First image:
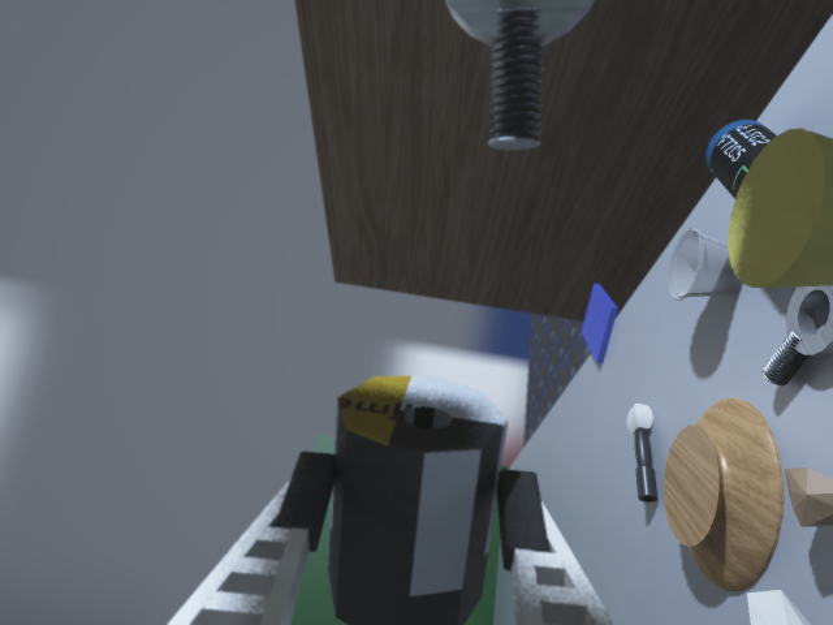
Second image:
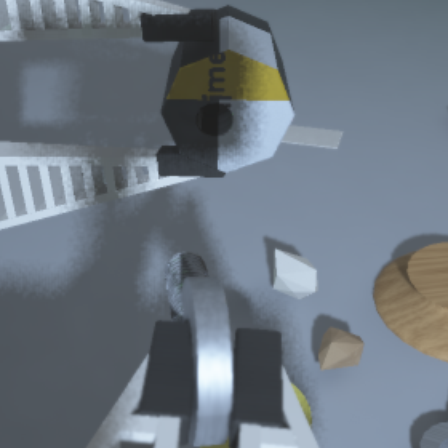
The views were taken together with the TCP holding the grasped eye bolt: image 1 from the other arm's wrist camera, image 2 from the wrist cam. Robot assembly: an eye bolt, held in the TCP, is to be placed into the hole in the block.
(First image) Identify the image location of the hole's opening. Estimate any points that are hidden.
(427, 416)
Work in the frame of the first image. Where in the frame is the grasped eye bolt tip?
(513, 145)
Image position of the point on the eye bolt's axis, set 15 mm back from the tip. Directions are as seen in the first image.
(517, 62)
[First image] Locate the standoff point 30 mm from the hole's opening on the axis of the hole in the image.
(440, 291)
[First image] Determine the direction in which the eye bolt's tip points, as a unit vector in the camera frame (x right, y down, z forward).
[-0.02, 0.99, 0.13]
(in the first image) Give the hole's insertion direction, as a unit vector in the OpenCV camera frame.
[-0.09, 0.95, 0.29]
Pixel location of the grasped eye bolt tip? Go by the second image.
(185, 268)
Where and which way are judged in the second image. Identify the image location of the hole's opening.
(214, 120)
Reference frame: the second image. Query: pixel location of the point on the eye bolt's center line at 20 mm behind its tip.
(195, 318)
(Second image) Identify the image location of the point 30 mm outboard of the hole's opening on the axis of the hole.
(213, 165)
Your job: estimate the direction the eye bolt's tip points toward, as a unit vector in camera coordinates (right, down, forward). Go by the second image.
[-0.16, -0.35, 0.92]
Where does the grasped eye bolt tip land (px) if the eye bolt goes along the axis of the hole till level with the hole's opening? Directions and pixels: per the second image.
(195, 152)
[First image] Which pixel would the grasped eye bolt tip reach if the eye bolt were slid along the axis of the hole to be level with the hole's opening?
(475, 435)
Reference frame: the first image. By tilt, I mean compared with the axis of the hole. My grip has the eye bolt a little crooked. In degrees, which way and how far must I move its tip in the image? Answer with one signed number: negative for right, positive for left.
5°
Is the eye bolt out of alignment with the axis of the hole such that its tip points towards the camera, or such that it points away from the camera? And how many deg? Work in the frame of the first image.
9° towards
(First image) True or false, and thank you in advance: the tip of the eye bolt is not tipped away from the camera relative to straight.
True
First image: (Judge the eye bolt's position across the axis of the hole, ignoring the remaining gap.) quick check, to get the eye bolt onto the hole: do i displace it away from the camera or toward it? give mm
away from the camera, 6.3 mm
